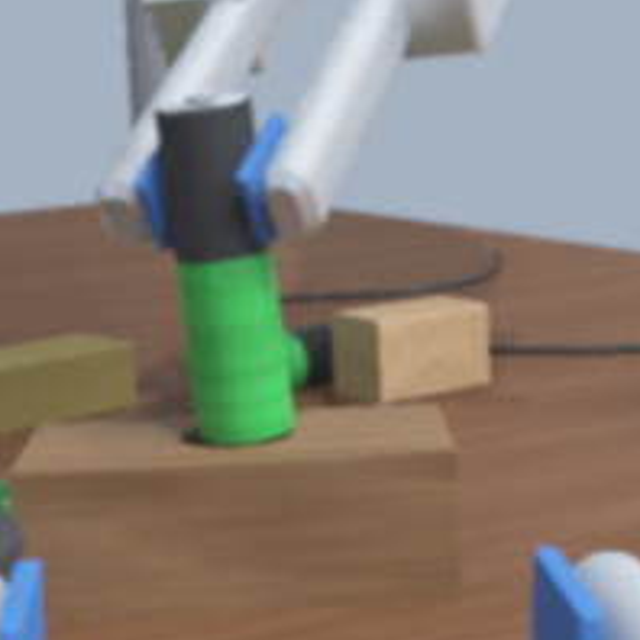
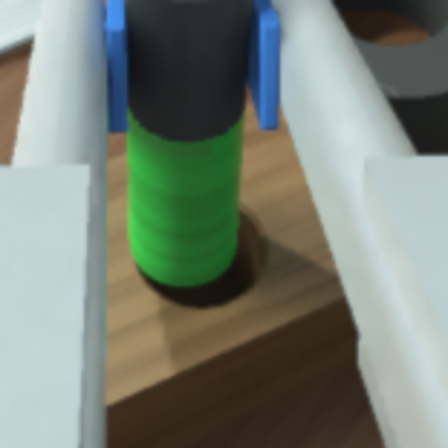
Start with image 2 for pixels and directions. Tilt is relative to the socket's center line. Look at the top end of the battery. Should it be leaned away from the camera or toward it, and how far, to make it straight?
Toward the camera, 6 degrees

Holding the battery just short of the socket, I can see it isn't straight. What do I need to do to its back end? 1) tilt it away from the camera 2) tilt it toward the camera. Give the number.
2

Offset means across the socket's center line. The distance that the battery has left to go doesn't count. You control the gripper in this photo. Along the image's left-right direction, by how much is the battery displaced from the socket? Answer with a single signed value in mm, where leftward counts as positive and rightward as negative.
+2.4 mm

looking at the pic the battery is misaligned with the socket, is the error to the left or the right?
to the left

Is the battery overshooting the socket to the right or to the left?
left

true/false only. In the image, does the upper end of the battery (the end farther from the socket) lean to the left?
false

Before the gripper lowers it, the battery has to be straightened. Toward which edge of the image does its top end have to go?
Left
